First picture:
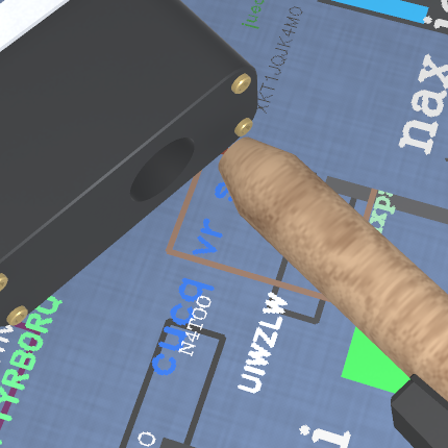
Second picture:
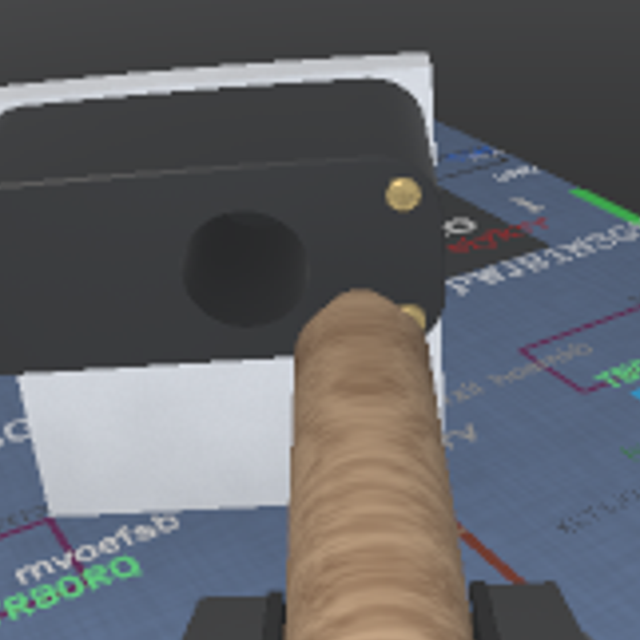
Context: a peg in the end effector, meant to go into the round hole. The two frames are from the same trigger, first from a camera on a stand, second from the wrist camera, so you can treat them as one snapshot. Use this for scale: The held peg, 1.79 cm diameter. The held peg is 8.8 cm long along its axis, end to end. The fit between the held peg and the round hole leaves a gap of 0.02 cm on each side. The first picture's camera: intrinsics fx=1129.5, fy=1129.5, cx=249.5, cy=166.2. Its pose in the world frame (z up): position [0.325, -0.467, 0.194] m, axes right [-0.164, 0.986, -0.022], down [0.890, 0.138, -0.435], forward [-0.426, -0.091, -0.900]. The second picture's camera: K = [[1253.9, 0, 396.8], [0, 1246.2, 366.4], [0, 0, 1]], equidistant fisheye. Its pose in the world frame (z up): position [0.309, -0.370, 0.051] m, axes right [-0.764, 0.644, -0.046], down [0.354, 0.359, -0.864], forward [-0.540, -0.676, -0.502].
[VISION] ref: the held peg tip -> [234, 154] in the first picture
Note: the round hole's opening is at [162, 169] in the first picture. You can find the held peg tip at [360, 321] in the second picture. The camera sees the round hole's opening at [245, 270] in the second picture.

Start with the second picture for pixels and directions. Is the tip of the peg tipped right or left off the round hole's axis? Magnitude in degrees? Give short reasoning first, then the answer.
Tip at [360, 321]
50 mm back along its center line: [372, 537]
If it were straight, that would be at [369, 542]
The difference has a component of 3.2 px right
At about 9.47 px/mm, that's 3.2 / 9.47 = 0.3 mm
Its tail end leans asin(0.3 / 50) = 0° that way
=> 0°

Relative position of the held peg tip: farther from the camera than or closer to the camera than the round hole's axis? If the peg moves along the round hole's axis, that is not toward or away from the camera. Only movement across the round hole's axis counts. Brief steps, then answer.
The second picture: tip at [360, 321], round hole at [245, 270]
The first picture: tip at [234, 154], round hole at [162, 169]
Let g be the gap along the axis, d the offset away from the second picture's camera, and s the offset to the right in the second picture
s ≈ 16.5 mm
In the second picture it looks 4.7 mm out along the axis: 0.44 g + 0.89 d - 0.1 s = 4.7
In the first picture it looks 8.7 mm out along the axis: 0.92 g + 0.36 d + 0.14 s = 8.7
Solving: g = 5.2 mm, d = 4.6 mm
=> farther

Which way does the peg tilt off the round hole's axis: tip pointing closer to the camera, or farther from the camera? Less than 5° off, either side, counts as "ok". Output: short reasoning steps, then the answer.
Tip at [360, 321]
50 mm back along its center line: [372, 537]
If it were straight, that would be at [369, 542]
The difference has a component of 4.9 px closer to the camera
At about 7.43 px/mm, that's 4.9 / 7.43 = 0.7 mm
Its tail end leans asin(0.7 / 50) = 1° that way, so its tip points farther from the camera
=> ok
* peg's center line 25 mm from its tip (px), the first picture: [313, 228]
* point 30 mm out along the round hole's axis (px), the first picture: [258, 265]
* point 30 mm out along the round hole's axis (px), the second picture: [229, 377]
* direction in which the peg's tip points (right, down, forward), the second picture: [-0.05, -0.49, 0.87]
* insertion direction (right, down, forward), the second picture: [-0.04, -0.50, 0.86]
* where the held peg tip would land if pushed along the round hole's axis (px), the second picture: [359, 304]
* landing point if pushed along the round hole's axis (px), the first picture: [218, 138]
